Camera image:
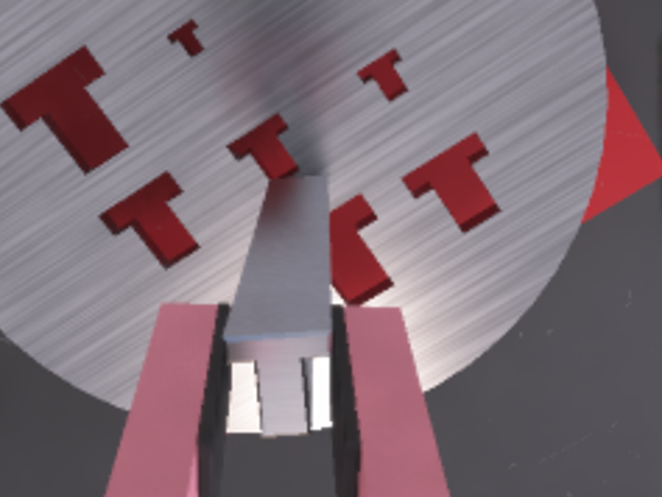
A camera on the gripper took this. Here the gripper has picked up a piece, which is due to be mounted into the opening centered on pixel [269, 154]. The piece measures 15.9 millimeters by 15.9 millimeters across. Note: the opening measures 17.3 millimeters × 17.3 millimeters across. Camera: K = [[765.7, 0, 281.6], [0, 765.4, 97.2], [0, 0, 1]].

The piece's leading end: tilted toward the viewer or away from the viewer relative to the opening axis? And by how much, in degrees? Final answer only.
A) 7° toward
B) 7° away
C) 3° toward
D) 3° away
B
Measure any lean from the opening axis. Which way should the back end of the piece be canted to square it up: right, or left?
It should be canted right.
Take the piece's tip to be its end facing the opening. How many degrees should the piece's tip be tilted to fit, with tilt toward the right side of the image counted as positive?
-3°
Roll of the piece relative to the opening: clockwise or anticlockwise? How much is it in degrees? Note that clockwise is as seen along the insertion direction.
clockwise, 29°
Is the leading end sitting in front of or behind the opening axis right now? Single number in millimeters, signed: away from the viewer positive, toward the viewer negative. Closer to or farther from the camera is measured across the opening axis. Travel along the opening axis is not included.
14
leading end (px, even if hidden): (301, 204)
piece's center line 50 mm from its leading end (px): (294, 267)
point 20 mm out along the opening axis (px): (268, 179)
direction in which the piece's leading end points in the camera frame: [0.05, -0.13, 0.99]
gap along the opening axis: 3 mm
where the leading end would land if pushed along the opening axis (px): (300, 201)
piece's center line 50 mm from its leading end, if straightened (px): (306, 292)
